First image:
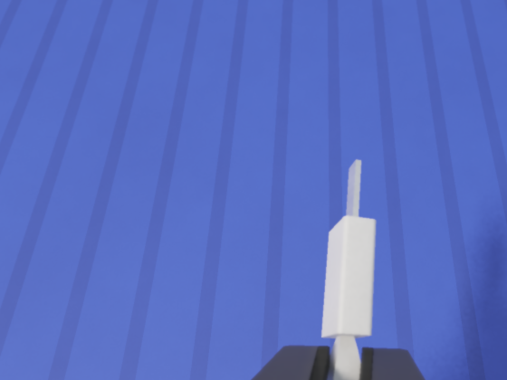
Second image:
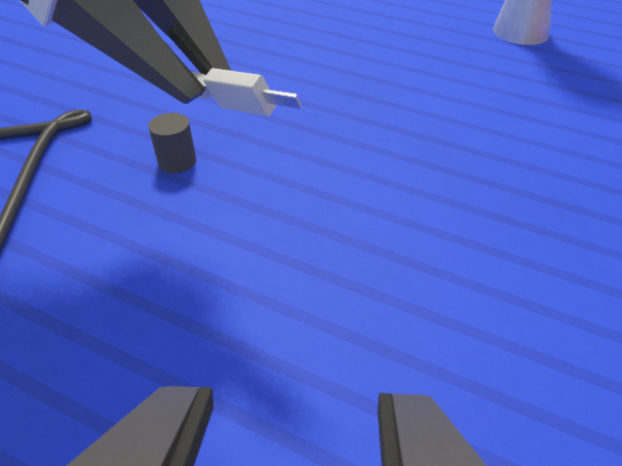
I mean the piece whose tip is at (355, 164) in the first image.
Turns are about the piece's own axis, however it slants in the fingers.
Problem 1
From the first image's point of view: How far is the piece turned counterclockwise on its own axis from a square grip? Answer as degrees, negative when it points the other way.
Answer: -19
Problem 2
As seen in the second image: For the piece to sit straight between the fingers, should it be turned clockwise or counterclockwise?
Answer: Clockwise
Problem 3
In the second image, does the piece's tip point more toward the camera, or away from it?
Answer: Toward
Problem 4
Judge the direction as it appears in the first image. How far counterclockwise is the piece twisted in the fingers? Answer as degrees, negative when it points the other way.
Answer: -19
